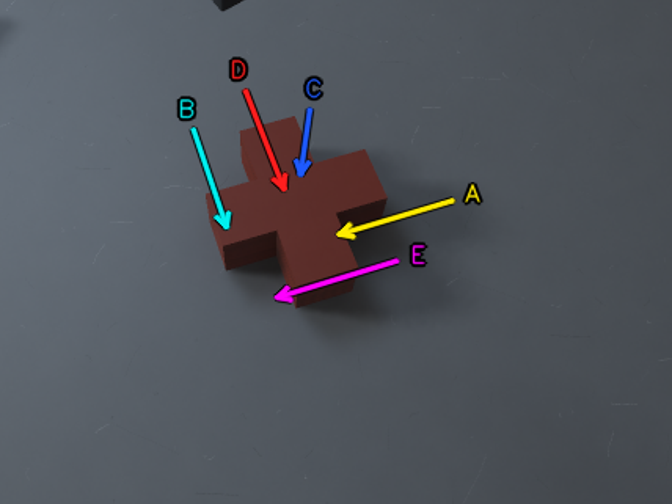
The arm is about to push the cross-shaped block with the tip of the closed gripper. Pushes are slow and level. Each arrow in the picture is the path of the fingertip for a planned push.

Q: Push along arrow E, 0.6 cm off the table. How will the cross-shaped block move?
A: It slides, and turns clockwise by about 45° (seen from above).

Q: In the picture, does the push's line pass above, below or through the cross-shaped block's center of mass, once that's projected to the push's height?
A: Below it

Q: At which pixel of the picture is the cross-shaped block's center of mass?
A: [295, 210]

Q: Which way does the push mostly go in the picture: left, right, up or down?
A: left

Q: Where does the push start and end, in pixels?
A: From [396, 260] to [277, 297]
